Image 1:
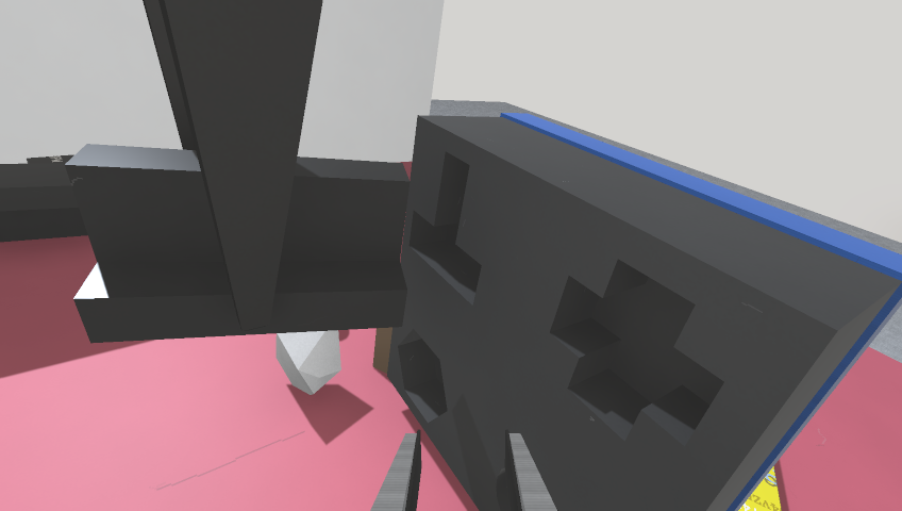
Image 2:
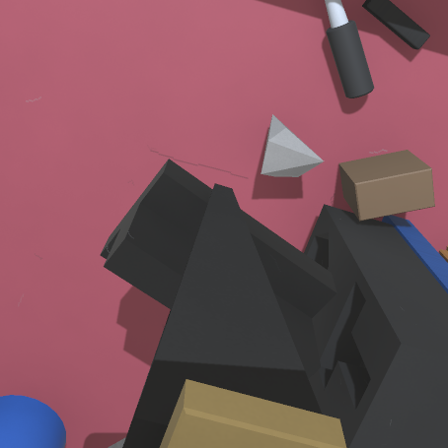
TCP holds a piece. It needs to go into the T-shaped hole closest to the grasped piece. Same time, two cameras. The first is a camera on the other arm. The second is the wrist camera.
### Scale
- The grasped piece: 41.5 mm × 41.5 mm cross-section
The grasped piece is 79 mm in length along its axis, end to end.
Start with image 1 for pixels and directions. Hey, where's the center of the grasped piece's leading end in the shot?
(398, 232)

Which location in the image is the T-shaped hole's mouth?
(446, 219)

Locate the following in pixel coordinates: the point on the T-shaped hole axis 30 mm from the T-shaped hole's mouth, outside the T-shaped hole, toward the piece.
(363, 230)

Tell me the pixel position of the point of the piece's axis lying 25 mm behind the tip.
(315, 231)

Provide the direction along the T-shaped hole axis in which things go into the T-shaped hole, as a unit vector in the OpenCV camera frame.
[0.82, -0.16, 0.55]

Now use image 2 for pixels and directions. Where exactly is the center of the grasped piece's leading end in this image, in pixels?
(302, 339)

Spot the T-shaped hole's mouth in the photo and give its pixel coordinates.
(348, 356)

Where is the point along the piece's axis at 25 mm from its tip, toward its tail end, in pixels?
(250, 304)

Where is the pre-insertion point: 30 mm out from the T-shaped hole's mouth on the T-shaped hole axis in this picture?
(272, 335)

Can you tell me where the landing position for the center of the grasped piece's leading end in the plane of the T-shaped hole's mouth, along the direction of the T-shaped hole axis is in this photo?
(346, 351)

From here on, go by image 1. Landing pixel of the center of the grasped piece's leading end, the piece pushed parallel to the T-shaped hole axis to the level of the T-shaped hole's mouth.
(445, 225)

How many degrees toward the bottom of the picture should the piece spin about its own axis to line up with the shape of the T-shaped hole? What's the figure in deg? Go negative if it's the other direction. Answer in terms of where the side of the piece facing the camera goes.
-5

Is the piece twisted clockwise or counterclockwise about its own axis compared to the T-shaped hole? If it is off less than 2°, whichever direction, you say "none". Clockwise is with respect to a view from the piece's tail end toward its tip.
Clockwise

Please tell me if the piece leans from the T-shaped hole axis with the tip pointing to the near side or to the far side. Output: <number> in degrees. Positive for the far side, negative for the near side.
-17

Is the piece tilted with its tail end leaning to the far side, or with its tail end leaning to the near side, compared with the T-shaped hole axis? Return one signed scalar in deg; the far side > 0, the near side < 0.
17

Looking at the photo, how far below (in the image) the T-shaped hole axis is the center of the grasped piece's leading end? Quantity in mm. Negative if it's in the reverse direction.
2.1

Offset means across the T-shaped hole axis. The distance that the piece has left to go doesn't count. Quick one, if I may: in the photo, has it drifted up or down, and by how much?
Down, 2.1 mm

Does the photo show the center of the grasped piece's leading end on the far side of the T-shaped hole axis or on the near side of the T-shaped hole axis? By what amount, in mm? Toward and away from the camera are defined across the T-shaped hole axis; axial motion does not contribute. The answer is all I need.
Far side, 1.5 mm

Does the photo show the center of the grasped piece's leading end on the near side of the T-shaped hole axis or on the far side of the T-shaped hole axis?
Far side

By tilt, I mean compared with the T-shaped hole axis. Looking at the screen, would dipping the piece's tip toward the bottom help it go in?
No

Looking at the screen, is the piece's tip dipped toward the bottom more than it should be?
Yes

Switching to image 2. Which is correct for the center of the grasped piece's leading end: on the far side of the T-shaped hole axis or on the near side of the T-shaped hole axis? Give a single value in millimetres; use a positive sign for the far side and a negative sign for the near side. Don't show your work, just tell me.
2.0
